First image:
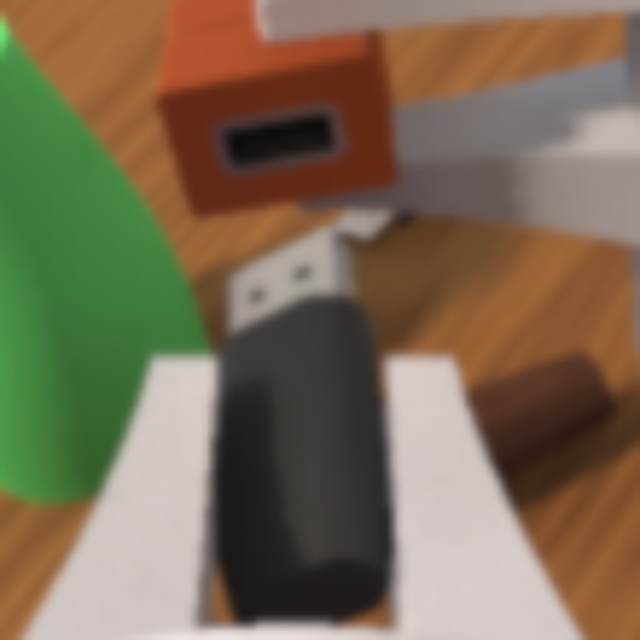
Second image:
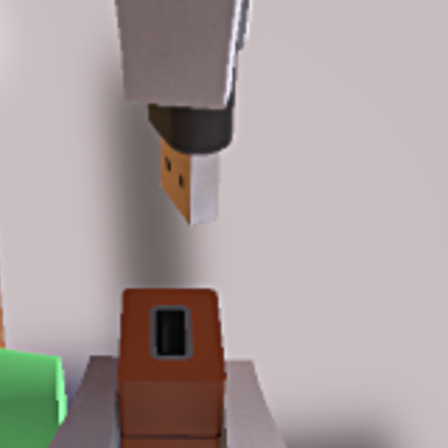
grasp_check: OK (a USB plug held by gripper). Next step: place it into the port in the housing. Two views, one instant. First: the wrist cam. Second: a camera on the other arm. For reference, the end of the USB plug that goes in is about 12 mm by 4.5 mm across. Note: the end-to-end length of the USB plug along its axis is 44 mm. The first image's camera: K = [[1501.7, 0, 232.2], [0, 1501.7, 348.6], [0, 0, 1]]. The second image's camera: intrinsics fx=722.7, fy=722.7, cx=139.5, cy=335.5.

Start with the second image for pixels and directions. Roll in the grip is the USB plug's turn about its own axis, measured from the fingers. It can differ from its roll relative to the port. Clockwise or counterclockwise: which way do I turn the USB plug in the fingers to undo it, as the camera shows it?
clockwise
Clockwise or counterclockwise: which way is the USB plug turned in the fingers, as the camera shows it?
counterclockwise
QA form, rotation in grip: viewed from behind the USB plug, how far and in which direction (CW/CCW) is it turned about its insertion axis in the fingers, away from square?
32° CCW
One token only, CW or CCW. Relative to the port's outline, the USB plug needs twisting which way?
CW
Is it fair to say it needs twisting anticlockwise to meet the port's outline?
No
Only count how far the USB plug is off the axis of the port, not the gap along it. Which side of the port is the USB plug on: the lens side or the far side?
the lens side
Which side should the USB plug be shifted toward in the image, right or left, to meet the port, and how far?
Left, 2.2 mm
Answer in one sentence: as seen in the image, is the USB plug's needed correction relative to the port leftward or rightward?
Its needed correction is leftward.
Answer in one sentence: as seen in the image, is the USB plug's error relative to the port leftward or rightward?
Its error is rightward.
